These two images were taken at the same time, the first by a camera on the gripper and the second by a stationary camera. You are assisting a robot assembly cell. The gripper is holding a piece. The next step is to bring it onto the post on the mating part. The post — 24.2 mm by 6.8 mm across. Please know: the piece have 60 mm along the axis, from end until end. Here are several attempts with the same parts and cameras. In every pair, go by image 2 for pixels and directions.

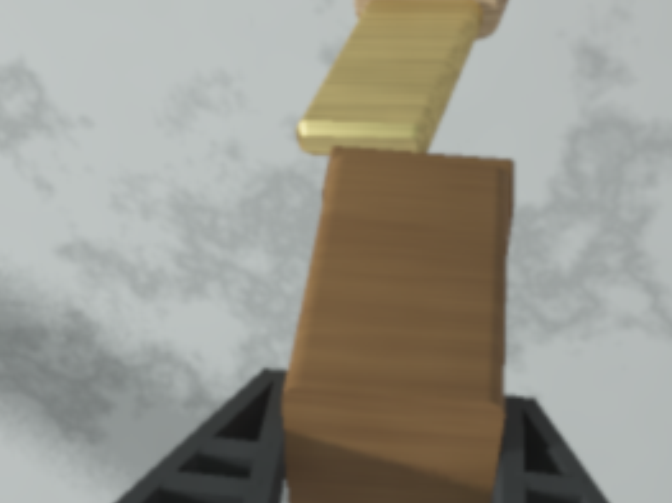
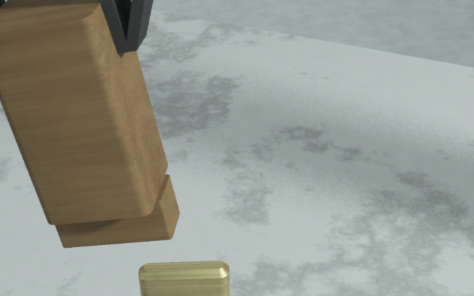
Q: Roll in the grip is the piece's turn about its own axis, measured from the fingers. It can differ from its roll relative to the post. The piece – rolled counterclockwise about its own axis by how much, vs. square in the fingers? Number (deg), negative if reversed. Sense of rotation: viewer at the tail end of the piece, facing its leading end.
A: 2

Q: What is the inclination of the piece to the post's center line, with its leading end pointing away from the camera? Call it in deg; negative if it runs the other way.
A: -2

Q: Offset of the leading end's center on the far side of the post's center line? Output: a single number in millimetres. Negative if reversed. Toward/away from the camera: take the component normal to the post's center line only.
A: -1

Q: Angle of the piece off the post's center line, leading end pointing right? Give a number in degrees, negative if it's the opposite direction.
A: 10

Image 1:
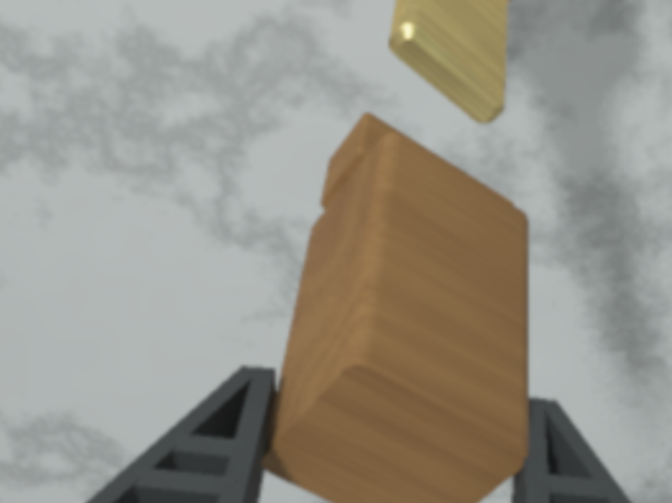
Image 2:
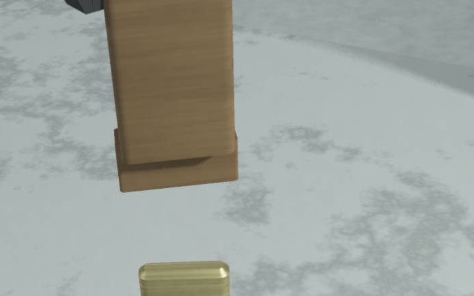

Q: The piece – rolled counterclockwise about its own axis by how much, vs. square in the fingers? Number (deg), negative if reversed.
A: -29

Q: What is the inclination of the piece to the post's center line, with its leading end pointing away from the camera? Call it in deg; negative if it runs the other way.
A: 0

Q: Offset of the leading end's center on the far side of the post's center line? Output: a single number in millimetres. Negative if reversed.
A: 4

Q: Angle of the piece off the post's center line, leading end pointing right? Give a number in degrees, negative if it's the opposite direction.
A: 0
